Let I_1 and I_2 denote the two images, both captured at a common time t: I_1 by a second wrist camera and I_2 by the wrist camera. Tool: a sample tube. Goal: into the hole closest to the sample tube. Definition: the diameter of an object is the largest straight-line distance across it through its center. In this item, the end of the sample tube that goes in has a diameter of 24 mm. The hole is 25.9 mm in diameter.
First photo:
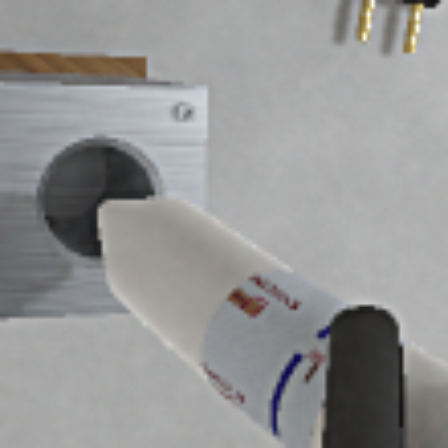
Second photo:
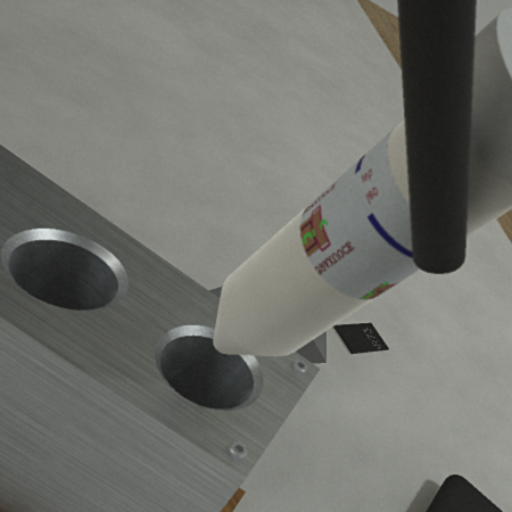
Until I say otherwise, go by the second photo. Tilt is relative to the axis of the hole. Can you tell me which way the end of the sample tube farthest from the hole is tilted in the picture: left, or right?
Right

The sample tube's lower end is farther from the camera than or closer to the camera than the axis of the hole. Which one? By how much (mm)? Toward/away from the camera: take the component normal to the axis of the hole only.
closer, 0.2 mm

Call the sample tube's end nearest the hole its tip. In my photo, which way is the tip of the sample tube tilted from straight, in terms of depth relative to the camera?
Away from the camera

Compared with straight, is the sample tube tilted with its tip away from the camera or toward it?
It's tilted with its tip away from the camera.
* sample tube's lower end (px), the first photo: [109, 212]
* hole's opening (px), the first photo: [101, 204]
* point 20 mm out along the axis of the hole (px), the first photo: [124, 221]
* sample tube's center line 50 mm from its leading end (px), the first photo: [246, 322]
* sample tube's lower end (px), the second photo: [223, 343]
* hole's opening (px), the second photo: [211, 366]
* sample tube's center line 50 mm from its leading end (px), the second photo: [335, 257]
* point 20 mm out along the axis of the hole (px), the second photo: [242, 316]
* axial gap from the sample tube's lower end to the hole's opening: 9.3 mm
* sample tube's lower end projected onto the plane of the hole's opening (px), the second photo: [209, 365]
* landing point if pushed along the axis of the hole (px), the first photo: [99, 205]
